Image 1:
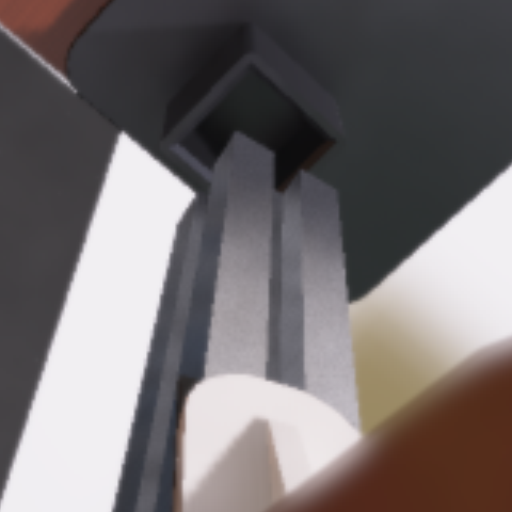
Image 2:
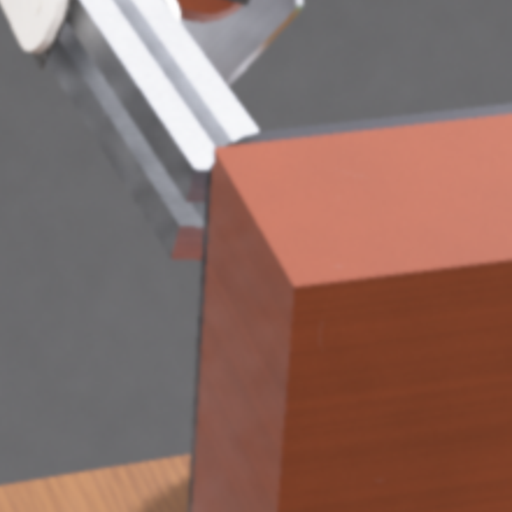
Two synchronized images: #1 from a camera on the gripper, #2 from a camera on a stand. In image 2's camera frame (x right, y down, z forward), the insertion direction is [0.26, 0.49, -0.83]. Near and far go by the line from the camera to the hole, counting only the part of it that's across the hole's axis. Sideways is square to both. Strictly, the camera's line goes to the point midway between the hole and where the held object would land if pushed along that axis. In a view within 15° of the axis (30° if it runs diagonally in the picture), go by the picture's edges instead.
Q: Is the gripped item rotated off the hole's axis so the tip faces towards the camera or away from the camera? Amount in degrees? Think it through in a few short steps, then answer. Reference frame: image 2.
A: Tip at (230, 216)
50 mm back along its center line: (150, 98)
If it were straight, that would be at (158, 90)
The difference has a component of 2.4 px away from the camera
At about 4.01 px/mm, that's 2.4 / 4.01 = 0.6 mm
Its rear end leans asin(0.6 / 50) = 1° that way, so its tip points towards the camera
Final answer: 1 degree towards
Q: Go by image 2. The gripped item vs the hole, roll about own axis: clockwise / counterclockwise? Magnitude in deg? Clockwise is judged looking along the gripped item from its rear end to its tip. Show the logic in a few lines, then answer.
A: Across its tip, its midline runs from (182, 213) to (277, 218)
Matched to the hole, that would run from (181, 223) to (279, 209)
So it's rolled about 12° counterclockwise
Final answer: 12 degrees counterclockwise
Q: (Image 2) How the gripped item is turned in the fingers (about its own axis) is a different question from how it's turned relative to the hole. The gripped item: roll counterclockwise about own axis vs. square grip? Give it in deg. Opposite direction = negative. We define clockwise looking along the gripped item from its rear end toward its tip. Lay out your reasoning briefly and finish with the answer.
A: Across its tip, its midline runs from (182, 213) to (277, 218)
Square in the fingers, that would run from (186, 205) to (274, 227)
So it's rolled about 11° clockwise
Final answer: -11
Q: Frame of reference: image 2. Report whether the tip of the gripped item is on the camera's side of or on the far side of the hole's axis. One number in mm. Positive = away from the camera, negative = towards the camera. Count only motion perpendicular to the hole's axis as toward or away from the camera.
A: 0.0
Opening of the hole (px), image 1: (253, 144)
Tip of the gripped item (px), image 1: (256, 206)
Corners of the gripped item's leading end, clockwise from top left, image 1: (236, 130), (337, 190), (275, 277), (177, 223)
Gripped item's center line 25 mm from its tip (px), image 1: (251, 273)
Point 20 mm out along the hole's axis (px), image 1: (255, 183)
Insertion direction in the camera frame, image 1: [-0.05, -0.46, 0.89]
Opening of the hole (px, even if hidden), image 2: (279, 302)
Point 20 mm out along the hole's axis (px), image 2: (246, 245)
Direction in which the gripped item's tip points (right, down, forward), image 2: [0.30, 0.46, -0.84]
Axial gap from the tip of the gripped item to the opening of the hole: 30.5 mm
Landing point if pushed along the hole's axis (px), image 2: (279, 302)
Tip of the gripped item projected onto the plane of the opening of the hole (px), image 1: (253, 144)
